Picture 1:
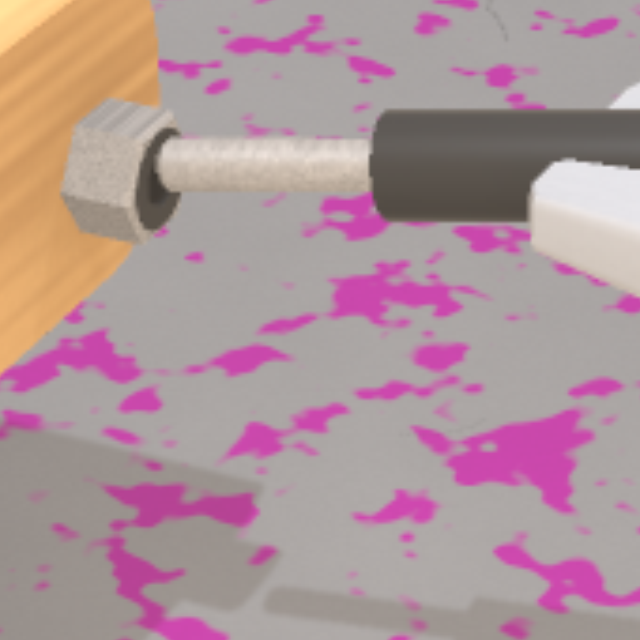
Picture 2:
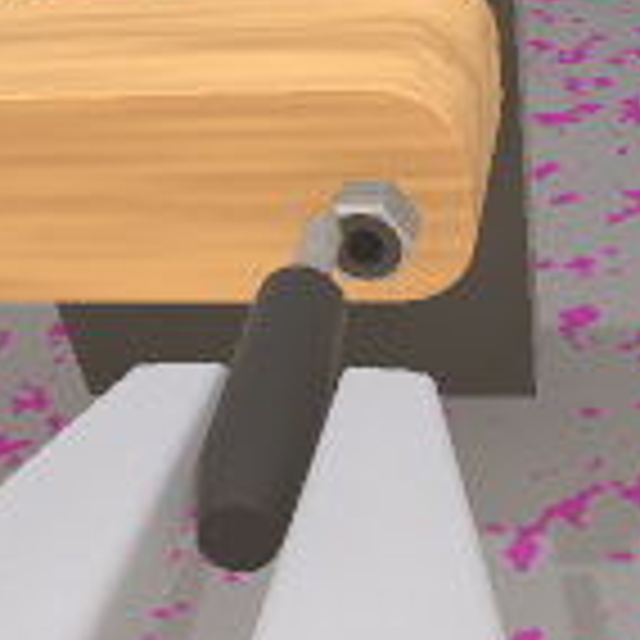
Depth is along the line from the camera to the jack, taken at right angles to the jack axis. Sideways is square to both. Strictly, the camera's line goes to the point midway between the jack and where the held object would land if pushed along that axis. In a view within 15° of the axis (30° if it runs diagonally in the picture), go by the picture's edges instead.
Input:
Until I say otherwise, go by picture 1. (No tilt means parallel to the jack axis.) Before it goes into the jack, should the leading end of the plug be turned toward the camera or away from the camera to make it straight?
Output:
away
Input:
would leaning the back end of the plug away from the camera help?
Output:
no
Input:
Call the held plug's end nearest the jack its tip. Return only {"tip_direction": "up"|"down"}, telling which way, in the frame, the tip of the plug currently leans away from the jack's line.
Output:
{"tip_direction": "down"}
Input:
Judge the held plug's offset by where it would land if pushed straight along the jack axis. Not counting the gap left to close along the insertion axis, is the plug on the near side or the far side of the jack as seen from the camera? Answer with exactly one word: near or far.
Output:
near
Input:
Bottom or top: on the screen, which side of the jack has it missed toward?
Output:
top
